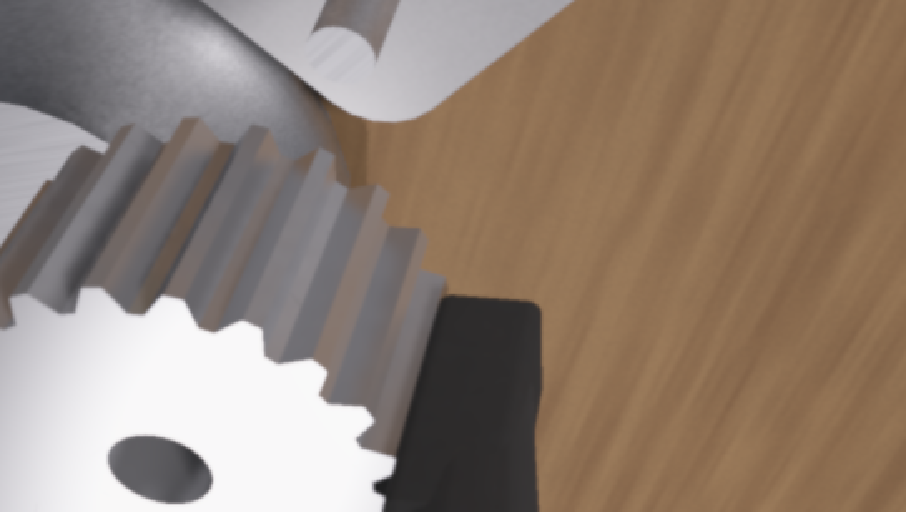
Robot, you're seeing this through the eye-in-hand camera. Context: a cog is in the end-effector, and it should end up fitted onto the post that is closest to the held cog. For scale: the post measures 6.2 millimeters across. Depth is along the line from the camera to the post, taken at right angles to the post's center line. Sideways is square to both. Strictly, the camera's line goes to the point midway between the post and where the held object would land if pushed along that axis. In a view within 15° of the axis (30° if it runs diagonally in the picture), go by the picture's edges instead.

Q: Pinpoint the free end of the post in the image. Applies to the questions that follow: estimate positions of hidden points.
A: [340, 56]

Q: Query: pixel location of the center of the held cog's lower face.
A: [242, 290]

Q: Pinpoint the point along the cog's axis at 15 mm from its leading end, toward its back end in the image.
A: [171, 446]

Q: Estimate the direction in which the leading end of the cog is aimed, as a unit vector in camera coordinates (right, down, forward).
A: [0.07, -0.61, 0.79]

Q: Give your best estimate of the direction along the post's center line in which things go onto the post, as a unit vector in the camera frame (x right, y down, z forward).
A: [0.08, -0.66, 0.75]

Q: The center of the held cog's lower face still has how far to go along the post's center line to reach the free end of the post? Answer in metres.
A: 0.0290 m

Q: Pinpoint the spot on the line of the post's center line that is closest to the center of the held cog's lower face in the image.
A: [242, 290]

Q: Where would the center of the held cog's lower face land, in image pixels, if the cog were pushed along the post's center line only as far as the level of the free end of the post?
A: [340, 56]

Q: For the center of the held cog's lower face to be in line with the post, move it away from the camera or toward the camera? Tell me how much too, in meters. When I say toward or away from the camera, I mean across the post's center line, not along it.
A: 0.0000 m

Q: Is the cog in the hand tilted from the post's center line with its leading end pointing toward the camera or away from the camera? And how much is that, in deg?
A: Away, 3.6°

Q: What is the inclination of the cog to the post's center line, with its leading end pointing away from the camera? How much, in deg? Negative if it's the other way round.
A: 3.6
